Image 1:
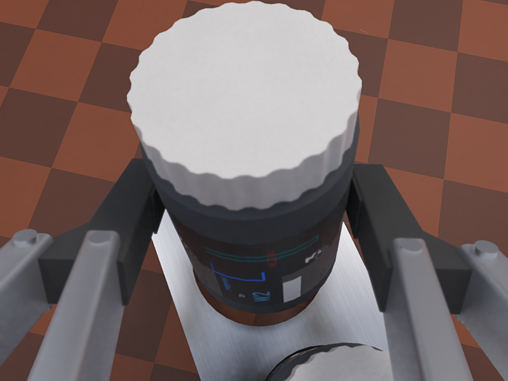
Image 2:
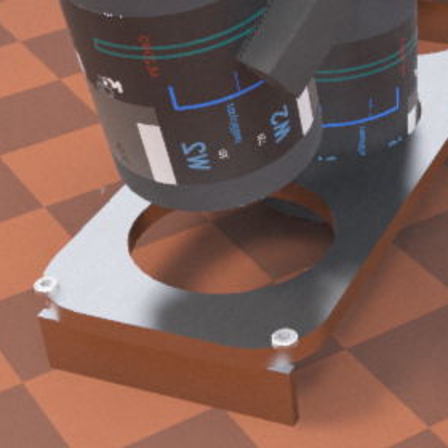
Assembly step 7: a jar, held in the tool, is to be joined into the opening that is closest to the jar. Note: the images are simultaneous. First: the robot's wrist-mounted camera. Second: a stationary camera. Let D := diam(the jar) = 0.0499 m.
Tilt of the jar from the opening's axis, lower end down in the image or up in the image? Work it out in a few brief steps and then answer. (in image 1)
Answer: Lower end at (263, 243)
50 mm back along its center line: (253, 162)
If it were straight, that would be at (268, 195)
The difference has a component of 34.9 px up in the image
At about 3.71 px/mm, that's 34.9 / 3.71 = 9.4 mm
Its back end leans asin(9.4 / 50) = 11° that way, so its lower end points down in the image
Answer: Down
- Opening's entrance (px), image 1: (259, 257)
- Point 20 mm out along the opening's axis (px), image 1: (260, 245)
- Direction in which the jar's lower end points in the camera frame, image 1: [0.07, 0.51, 0.86]
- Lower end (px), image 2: (219, 144)
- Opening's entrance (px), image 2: (231, 231)
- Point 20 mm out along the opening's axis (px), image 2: (223, 161)
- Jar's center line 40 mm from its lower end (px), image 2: (183, 2)
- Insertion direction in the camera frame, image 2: [0.04, 0.76, 0.64]
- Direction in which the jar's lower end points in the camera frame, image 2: [0.11, 0.63, 0.77]
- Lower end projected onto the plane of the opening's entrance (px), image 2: (230, 228)
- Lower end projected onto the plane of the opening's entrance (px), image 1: (262, 258)
